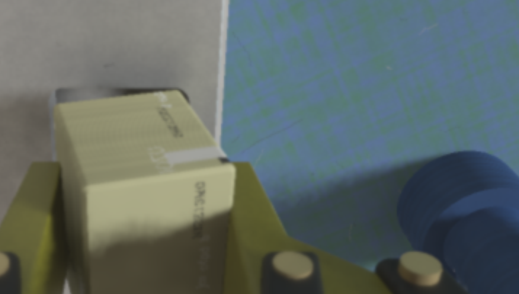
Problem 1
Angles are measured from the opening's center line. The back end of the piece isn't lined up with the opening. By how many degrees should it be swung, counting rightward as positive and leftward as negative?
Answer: -15°
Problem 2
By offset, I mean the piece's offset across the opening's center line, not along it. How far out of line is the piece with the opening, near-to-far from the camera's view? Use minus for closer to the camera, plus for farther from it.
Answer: -4.4 mm
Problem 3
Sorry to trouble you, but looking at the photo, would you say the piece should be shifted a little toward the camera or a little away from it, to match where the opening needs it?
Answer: away
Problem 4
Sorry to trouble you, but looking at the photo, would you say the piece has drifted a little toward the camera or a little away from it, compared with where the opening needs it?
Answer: toward
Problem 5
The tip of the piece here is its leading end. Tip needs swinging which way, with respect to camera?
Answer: Away from the camera.
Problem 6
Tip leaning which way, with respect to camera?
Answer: Toward the camera.
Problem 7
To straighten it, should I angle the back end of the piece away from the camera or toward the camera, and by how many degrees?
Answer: Toward the camera, 2 degrees
